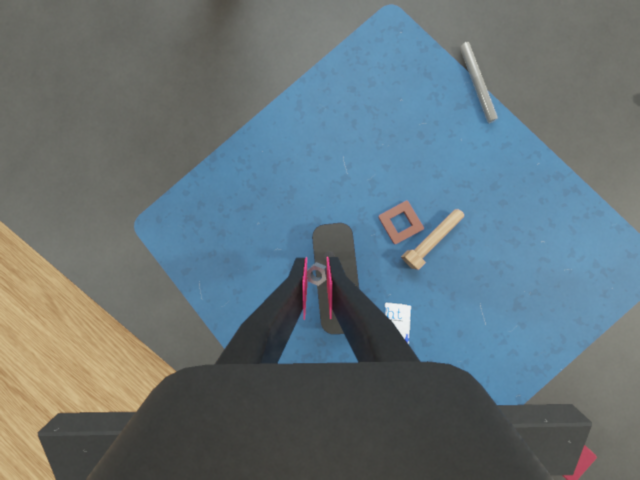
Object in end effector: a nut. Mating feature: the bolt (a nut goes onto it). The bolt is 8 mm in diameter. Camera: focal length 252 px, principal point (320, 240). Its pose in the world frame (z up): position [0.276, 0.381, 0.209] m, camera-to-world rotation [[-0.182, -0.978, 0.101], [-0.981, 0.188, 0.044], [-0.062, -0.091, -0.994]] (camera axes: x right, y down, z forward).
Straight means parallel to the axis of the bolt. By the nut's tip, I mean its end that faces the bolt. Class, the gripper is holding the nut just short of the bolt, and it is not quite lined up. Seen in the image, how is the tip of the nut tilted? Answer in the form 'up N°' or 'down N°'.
up 19°
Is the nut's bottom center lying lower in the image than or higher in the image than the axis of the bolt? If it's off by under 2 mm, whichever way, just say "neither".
Lower
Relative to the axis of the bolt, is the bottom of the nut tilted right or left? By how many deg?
9 degrees right
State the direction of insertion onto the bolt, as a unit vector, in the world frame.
[0.00, 0.00, -1.00]
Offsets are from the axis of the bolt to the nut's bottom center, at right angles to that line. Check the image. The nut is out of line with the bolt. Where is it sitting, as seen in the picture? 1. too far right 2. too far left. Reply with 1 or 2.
2
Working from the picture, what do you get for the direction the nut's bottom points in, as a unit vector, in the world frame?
[0.29, -0.21, -0.93]
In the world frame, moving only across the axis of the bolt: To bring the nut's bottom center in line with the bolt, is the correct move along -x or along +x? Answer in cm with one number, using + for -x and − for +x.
-1.0
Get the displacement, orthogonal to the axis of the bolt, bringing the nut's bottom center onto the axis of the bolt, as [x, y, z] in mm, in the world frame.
[9.6, -9.5, 0.0]
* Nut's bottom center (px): (318, 272)
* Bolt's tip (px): (329, 256)
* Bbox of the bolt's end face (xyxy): [324, 251, 334, 261]
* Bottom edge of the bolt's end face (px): (329, 261)
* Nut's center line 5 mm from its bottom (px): (316, 274)
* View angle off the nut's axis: 25 degrees
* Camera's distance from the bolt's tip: 19.2 cm
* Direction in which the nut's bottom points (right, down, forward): [0.21, -0.24, 0.95]
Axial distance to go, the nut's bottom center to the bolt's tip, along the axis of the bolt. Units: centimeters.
Can't tell exactly when looking along the axis: roughly 0 to 1.8 cm. A side view would help.
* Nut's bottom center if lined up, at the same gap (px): (329, 256)
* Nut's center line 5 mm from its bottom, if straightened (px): (317, 272)
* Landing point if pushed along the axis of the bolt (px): (319, 271)
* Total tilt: 21 degrees
